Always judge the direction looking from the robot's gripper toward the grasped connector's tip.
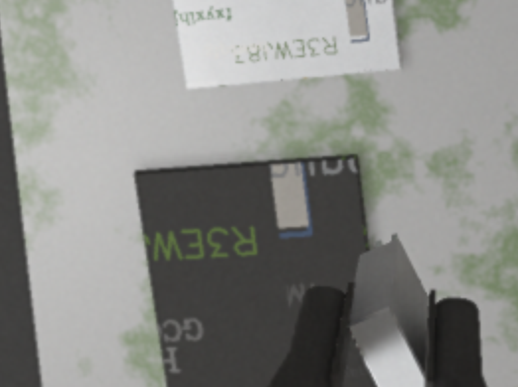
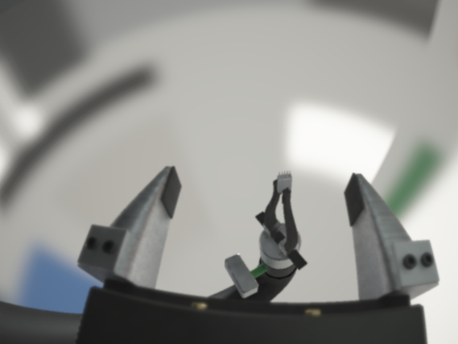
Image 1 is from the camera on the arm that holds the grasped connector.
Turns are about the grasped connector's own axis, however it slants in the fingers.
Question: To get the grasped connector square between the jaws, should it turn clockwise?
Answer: yes

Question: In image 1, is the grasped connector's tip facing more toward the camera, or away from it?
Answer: away

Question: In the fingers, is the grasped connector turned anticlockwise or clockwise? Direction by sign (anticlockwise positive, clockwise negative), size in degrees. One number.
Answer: 30
